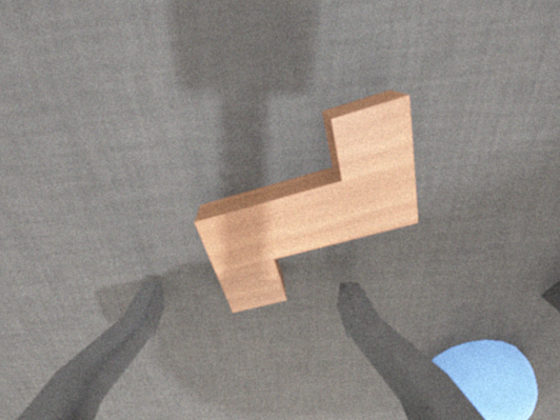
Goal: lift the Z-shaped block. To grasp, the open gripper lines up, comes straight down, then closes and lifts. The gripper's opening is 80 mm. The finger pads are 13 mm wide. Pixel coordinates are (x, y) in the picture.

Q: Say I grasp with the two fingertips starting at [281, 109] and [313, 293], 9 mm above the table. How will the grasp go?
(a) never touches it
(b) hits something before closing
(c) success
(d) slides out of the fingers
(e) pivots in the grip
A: c
